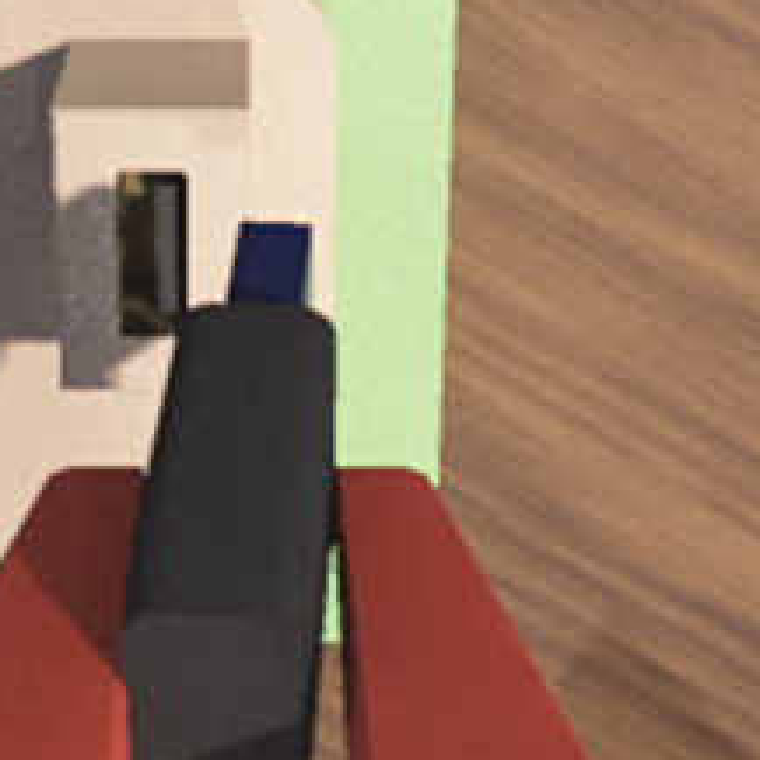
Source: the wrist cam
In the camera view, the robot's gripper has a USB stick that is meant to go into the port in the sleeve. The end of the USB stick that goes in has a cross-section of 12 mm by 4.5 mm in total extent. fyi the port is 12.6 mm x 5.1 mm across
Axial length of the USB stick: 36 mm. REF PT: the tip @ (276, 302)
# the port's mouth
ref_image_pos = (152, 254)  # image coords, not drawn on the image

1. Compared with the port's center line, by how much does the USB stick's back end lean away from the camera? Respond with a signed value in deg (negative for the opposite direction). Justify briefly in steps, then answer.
If it were straight, the USB stick would be seen about 22° from end-on
It's seen about 34° from end-on
Its back end leans 34 - 22 = 12° farther from the camera, so its tip points closer to the camera
Answer: 12

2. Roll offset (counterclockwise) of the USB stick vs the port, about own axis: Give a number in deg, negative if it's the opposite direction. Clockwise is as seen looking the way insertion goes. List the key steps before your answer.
Across its tip, its midline runs from (239, 301) to (312, 304)
Matched to the port, that would run from (239, 301) to (312, 304)
So it's rolled about 0°
Answer: 0

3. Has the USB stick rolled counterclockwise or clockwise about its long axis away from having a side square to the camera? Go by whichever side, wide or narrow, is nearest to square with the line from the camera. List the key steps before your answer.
Across its tip, its midline runs from (239, 301) to (312, 304)
Square to the camera, that would run from (239, 297) to (312, 308)
So it's rolled about 7° counterclockwise
Answer: counterclockwise

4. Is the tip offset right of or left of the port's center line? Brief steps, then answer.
Tip at (276, 302), port at (152, 254)
Gap along the axis ≈ 18.4 mm
Pushed straight in, it lands at (271, 204)
Its miss has a component of 116.5 px right
Scale that way ≈ 14.33 px/mm
Offset = 116.5 / 14.33 = 8.1 mm
Answer: right

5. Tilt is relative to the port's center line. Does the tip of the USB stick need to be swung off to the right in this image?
No.

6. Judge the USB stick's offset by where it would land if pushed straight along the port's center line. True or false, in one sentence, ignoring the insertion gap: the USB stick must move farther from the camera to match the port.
True, it must move farther from the camera.

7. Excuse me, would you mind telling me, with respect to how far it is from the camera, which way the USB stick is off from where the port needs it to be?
Too near the camera
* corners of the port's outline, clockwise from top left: (114, 169), (188, 169), (189, 337), (118, 337)
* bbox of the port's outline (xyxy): [114, 169, 189, 337]
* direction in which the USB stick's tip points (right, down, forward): [0.10, -0.53, 0.84]
